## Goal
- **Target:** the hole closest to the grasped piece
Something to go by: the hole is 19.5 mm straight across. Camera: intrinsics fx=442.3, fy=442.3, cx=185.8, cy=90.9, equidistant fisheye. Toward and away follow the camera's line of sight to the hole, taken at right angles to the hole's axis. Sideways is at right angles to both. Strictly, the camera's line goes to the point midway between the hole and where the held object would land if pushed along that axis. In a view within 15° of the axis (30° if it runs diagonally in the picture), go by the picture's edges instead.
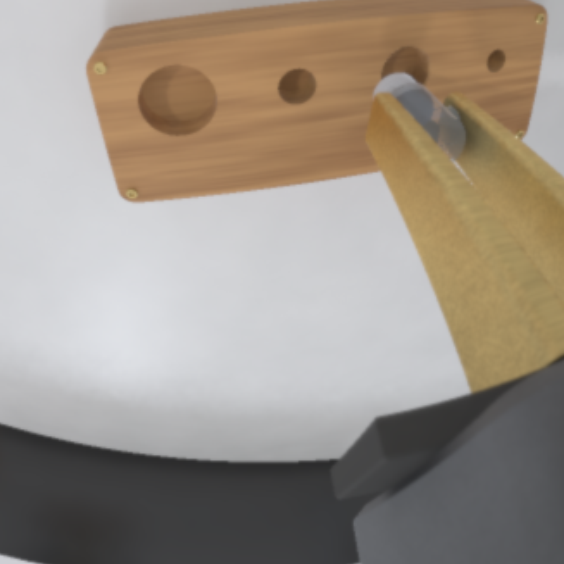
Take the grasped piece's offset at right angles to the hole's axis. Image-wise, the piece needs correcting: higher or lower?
Higher
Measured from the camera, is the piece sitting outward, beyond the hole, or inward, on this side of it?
Inward
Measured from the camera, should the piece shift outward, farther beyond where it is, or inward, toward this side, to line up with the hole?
Outward
